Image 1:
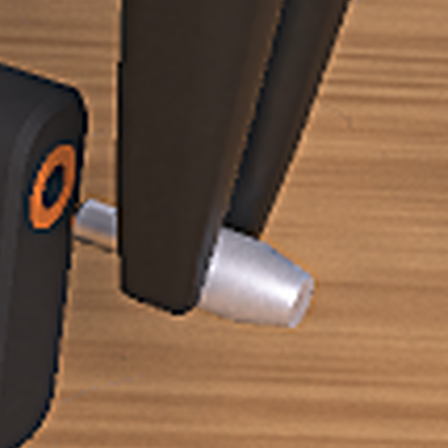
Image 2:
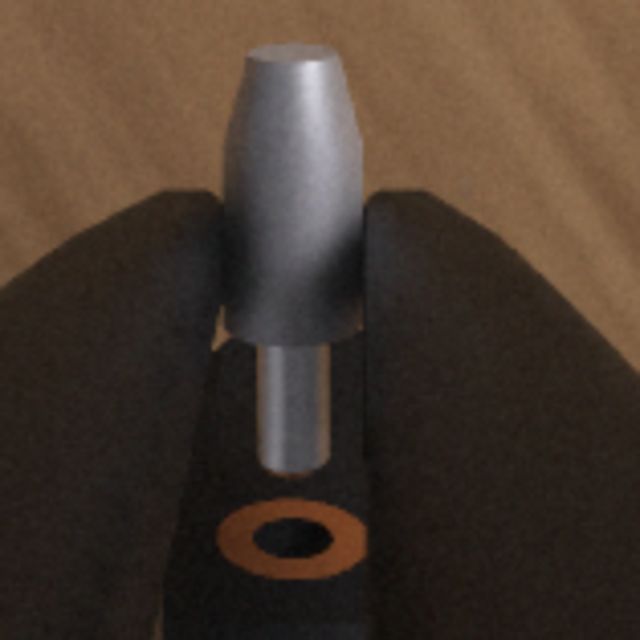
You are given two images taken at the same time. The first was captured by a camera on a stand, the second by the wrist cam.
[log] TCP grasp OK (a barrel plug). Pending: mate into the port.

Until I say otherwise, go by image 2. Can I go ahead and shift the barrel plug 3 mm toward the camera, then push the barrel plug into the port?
No. Swing the barrel plug's back end 2.3° right and 2.8° toward the camera, pivoting on its tip. Then make that move, and push it straight in.
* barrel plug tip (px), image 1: (78, 217)
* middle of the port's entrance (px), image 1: (53, 186)
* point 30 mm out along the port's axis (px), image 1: (264, 260)
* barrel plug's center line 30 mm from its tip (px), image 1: (291, 298)
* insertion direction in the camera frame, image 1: [-0.84, -0.36, 0.40]
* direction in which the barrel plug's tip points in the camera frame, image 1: [-0.86, -0.38, 0.34]
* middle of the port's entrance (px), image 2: (293, 538)
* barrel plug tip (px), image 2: (292, 467)
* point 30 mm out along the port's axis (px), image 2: (308, 139)
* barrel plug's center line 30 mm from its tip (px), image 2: (292, 70)
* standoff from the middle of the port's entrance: 4 mm
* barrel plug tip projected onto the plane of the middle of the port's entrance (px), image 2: (291, 516)
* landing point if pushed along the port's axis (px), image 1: (52, 208)
